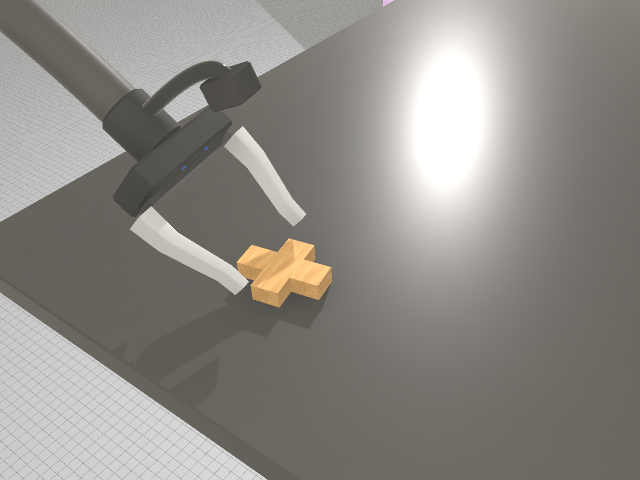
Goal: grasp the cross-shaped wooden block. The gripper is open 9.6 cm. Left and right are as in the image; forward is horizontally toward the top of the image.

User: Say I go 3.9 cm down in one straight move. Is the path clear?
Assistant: No.
